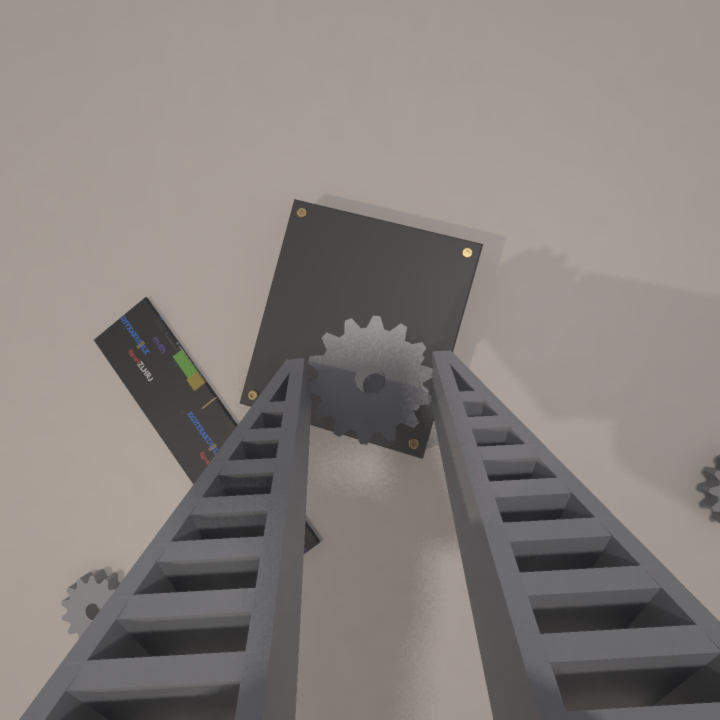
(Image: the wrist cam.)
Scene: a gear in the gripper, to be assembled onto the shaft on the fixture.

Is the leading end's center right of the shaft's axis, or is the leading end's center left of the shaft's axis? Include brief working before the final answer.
Leading end at (369, 378), shaft at (375, 386)
Gap along the axis ≈ 8.9 mm
Pushed straight on, it lands at (372, 377)
Its miss has a component of 2.7 px left
Scale that way ≈ 3.28 px/mm
Offset = 2.7 / 3.28 = 0.8 mm
Answer: Left

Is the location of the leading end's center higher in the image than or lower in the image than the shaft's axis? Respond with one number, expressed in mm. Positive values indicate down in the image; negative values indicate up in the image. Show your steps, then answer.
Leading end at (369, 378), shaft at (375, 386)
Gap along the axis ≈ 8.9 mm
Pushed straight on, it lands at (372, 377)
Its miss has a component of 8.7 px up in the image
Scale that way ≈ 3.29 px/mm
Offset = 8.7 / 3.29 = 2.6 mm
Answer: -2.6

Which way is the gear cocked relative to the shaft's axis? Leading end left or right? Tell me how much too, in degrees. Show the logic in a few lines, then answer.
Leading end at (369, 378)
10 mm back along its center line: (370, 380)
If it were straight, that would be at (365, 380)
The difference has a component of 5.2 px right
At about 3.79 px/mm, that's 5.2 / 3.79 = 1.4 mm
Its back end leans asin(1.4 / 10) = 8° that way, so its leading end points left
Answer: 8 degrees left
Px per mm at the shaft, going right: 3.3
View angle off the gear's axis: 3 degrees
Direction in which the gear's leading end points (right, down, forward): [-0.01, 0.01, 1.00]
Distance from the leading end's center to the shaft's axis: 2.8 mm
